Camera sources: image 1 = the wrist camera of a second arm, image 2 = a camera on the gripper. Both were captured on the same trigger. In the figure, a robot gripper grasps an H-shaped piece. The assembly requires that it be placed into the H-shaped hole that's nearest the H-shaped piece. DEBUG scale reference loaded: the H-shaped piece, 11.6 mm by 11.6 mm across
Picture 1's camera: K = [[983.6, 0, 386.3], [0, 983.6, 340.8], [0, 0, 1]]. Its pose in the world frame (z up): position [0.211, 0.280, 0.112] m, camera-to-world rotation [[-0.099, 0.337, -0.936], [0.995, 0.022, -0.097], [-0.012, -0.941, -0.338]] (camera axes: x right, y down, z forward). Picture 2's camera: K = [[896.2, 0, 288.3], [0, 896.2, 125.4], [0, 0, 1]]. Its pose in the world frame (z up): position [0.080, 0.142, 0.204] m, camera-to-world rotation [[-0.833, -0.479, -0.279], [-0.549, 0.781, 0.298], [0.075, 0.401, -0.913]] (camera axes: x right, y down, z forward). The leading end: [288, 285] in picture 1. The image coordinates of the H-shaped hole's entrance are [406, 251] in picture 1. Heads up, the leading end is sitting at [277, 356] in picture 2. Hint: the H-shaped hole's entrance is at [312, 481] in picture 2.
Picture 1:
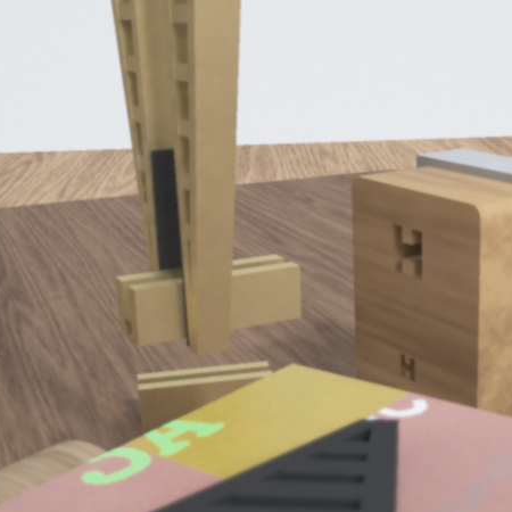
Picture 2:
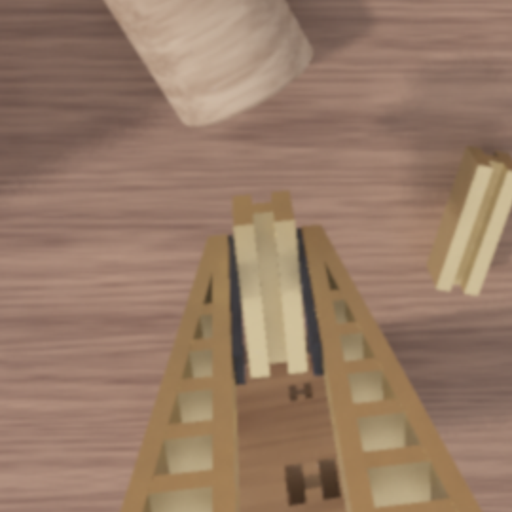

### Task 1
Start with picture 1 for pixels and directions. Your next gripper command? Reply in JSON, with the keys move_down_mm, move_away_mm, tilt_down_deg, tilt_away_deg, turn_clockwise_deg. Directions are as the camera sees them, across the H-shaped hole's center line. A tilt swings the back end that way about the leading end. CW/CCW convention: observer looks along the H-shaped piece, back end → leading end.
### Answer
{"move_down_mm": -2.3, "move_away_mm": 1.9, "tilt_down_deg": 2, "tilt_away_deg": -3, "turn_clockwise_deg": 0}
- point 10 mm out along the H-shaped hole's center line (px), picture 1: [372, 258]
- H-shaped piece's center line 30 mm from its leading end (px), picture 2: [265, 235]
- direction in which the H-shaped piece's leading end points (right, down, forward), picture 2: [0.08, 0.90, 0.42]
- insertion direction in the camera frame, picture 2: [0.15, 0.90, 0.41]
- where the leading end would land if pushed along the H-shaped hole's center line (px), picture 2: [300, 478]
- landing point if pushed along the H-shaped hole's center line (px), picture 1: [413, 259]
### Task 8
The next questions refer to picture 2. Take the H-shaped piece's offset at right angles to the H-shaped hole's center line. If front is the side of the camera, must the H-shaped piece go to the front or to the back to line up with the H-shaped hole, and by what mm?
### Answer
To the front, 1.6 mm.
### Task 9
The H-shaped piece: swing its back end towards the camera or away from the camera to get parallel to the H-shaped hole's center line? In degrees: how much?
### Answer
away, 1.3°
